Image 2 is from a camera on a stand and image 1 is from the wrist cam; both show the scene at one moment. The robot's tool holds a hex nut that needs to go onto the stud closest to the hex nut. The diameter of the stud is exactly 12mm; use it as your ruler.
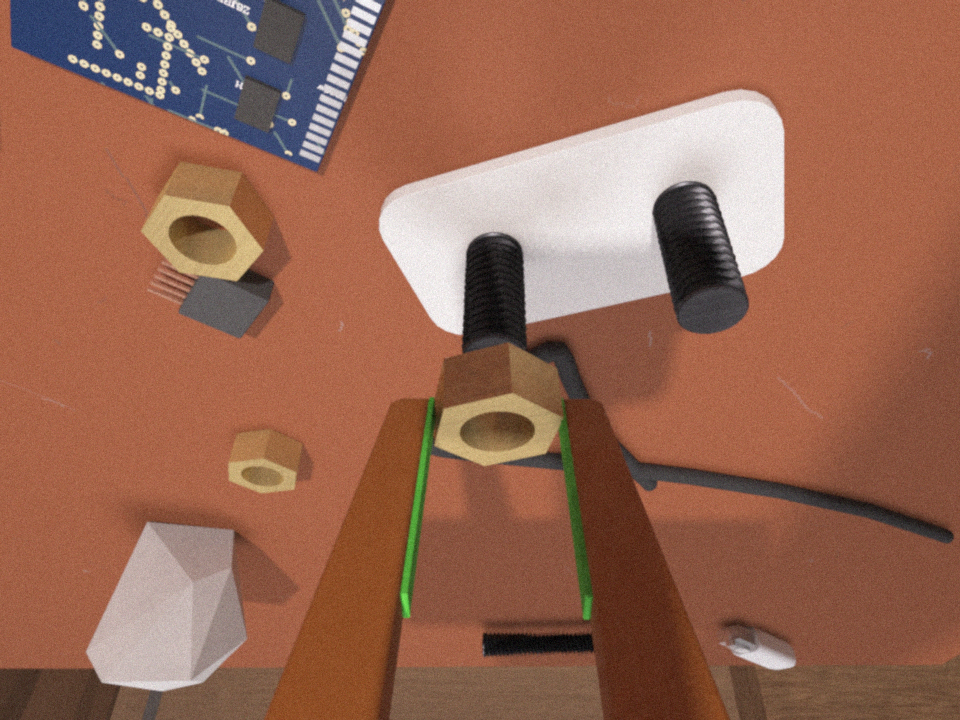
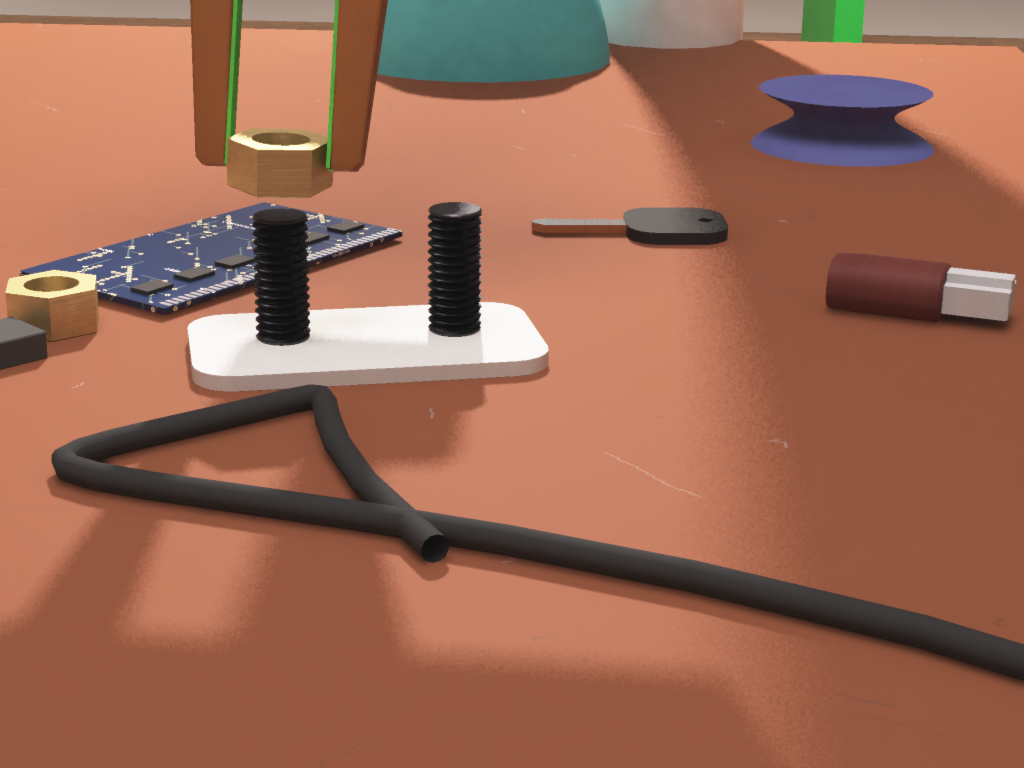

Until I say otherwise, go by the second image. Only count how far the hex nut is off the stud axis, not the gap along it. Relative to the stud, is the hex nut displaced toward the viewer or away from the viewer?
Away from the viewer
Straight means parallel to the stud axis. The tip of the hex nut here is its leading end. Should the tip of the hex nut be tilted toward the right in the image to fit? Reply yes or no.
yes
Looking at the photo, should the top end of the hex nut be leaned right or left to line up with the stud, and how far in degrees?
Left, 3°
